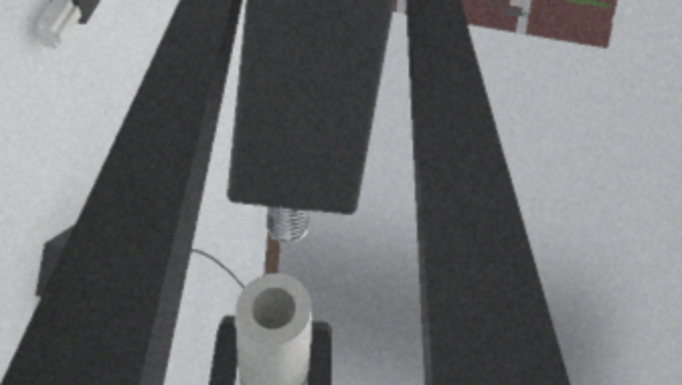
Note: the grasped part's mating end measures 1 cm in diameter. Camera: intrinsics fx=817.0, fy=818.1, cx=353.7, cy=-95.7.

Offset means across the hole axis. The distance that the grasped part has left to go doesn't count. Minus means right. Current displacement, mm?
-3.0 mm
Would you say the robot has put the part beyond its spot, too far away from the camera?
Yes
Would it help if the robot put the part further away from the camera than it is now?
No
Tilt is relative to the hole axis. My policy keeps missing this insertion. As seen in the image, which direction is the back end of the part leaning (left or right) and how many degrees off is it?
Right, 4 degrees
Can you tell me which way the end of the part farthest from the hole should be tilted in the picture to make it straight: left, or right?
Left
